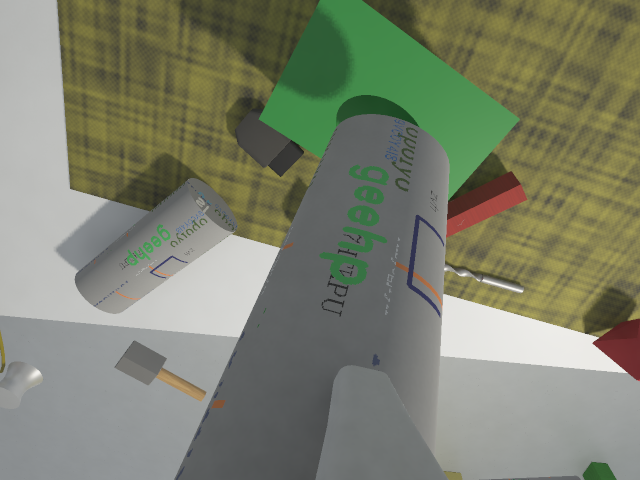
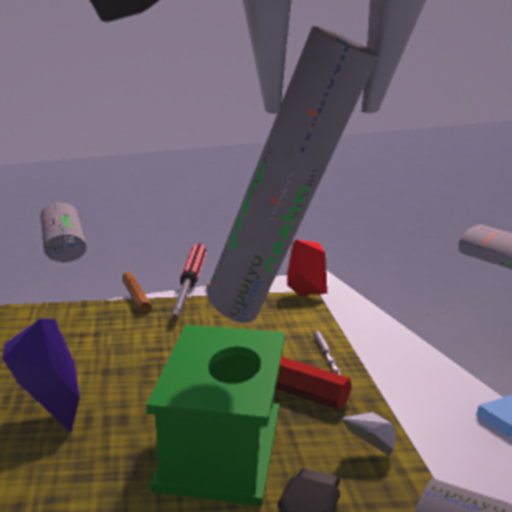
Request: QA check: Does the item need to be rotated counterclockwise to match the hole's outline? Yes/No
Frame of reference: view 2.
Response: No

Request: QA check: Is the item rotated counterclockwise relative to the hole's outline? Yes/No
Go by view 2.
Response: Yes

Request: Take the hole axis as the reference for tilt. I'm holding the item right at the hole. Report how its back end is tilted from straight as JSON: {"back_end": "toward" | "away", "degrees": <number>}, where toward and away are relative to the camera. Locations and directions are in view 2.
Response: {"back_end": "toward", "degrees": 3}

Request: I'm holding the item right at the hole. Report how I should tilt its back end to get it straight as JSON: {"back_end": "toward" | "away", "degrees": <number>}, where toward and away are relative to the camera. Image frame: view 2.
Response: {"back_end": "away", "degrees": 3}

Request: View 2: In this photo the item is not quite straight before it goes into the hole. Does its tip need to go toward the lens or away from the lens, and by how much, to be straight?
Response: Toward the lens, 3°

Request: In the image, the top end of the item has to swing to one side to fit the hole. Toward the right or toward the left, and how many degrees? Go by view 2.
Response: Toward the left, 20°

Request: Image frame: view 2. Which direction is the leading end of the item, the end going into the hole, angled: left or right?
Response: left

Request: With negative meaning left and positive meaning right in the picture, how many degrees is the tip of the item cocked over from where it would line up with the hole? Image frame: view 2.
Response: -20°

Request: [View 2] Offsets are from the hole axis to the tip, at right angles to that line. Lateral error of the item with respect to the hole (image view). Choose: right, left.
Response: Left
